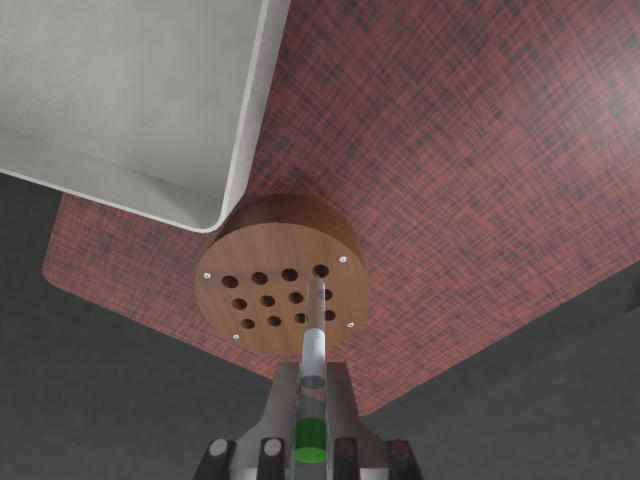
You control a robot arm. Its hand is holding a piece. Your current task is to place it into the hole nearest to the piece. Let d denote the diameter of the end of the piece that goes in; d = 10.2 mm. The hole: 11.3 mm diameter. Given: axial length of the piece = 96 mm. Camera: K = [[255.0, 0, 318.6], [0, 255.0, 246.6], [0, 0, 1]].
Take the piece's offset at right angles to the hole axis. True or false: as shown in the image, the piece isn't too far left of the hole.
False
